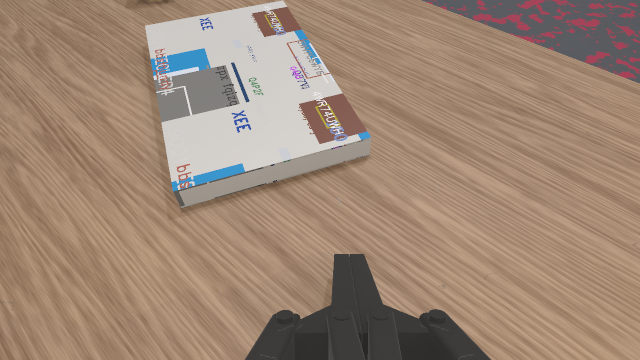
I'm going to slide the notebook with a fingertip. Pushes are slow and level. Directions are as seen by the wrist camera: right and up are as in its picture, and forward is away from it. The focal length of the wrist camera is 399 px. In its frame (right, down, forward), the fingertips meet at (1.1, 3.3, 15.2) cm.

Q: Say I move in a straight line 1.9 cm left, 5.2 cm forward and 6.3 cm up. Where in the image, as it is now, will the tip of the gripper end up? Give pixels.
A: (304, 121)

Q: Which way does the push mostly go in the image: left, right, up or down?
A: up

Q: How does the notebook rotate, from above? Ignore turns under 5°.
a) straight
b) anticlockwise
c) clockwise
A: b

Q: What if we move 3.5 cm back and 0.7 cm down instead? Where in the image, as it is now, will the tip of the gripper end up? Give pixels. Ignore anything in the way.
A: (357, 316)

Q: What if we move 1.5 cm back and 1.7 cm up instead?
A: (352, 225)

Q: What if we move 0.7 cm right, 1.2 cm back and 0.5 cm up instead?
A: (371, 259)

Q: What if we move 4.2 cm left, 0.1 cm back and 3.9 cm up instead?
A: (238, 165)
